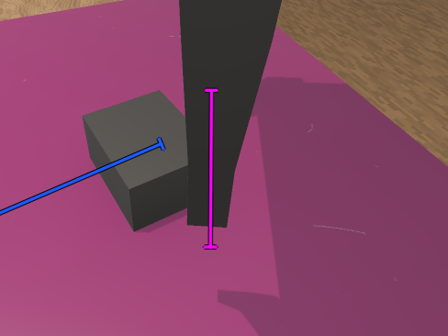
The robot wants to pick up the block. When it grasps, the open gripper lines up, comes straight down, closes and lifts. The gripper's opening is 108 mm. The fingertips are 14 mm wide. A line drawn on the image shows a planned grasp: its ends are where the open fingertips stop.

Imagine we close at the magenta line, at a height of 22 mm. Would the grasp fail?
Yes
